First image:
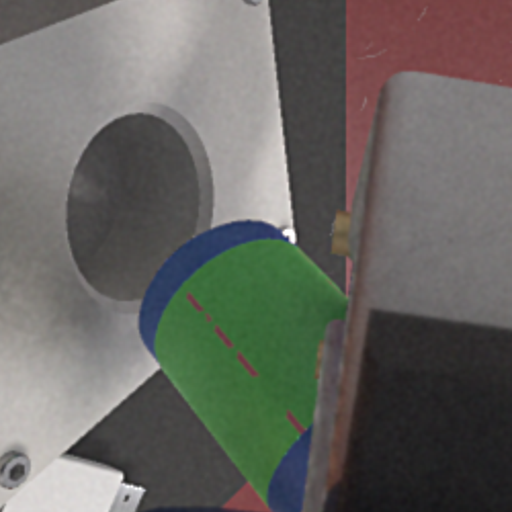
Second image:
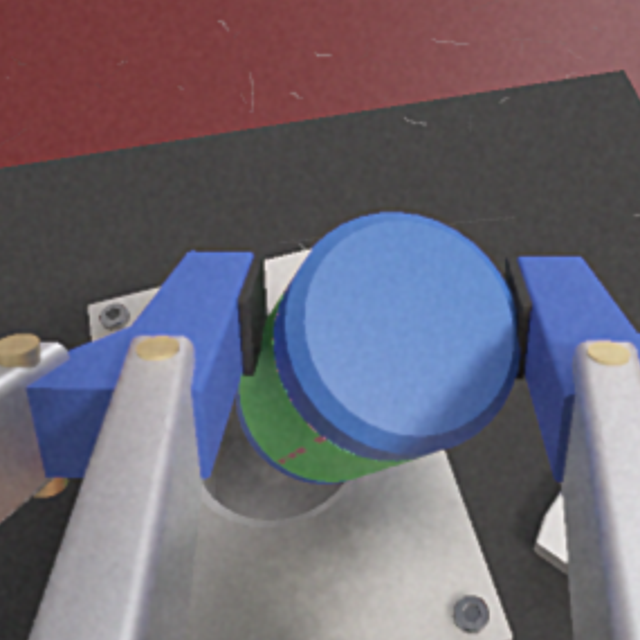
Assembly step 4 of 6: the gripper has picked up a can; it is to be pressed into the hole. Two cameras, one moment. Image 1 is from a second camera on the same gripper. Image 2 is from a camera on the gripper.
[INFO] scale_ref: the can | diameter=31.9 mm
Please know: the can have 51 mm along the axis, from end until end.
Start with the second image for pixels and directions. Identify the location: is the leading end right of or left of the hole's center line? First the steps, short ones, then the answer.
Leading end at x=321, y=396, hole at x=276, y=434
Gap along the axis ≈ 14.6 mm
Pushed straight in, it lands at x=329, y=431
Its miss has a component of 52.4 px right
Scale that way ≈ 5.11 px/mm
Offset = 52.4 / 5.11 = 10.3 mm
So: Right

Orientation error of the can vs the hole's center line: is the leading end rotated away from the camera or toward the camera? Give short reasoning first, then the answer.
Leading end at x=321, y=396
50 mm back along its center line: x=411, y=325
If it were straight, that would be at x=283, y=215
The difference has a component of 116.1 px toward the camera
At about 6.2 px/mm, that's 116.1 / 6.2 = 18.7 mm
Its tail end leans asin(18.7 / 50) = 22° that way, so its leading end points away from the camera
So: Away

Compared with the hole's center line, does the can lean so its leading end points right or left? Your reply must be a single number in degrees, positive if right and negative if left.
-13
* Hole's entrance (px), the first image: x=148, y=213
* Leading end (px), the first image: x=214, y=289
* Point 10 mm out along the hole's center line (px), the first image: x=192, y=225
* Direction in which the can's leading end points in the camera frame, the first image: [-0.61, -0.68, 0.39]
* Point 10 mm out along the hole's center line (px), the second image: x=268, y=411
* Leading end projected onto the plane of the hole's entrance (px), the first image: x=152, y=269

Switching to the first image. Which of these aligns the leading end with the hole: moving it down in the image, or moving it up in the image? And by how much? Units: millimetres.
9.5 mm up

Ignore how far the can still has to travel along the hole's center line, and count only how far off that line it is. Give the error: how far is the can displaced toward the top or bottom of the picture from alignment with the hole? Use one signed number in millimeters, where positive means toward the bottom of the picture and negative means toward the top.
+9.5 mm
